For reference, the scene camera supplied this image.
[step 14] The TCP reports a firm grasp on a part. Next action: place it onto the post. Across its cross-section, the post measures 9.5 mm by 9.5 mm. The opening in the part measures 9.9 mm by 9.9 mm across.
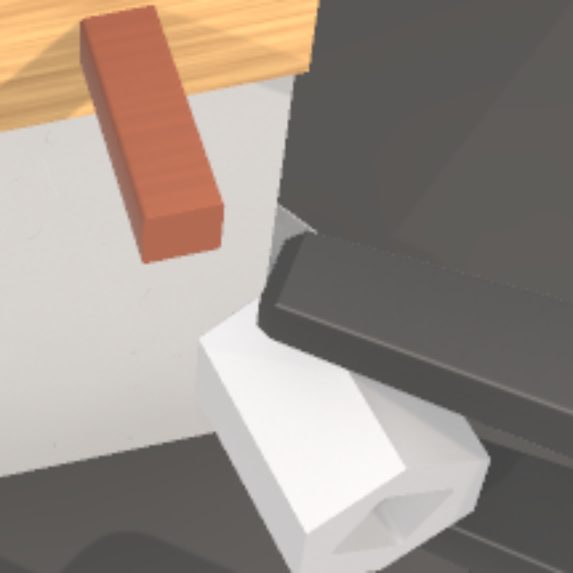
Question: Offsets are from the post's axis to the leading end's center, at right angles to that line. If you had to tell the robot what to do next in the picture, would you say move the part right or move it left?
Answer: I'd say move it left.
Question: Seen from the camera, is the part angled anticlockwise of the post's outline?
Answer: No
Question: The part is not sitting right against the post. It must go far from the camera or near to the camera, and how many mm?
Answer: Far from the camera, by 12.6 mm.
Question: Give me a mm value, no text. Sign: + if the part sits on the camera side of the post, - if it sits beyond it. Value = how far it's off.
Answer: 12.6
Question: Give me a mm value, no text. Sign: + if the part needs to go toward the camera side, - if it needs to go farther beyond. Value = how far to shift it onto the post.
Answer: -12.6
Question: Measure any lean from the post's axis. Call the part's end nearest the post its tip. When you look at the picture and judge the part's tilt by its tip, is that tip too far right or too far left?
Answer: The tip is too far left.
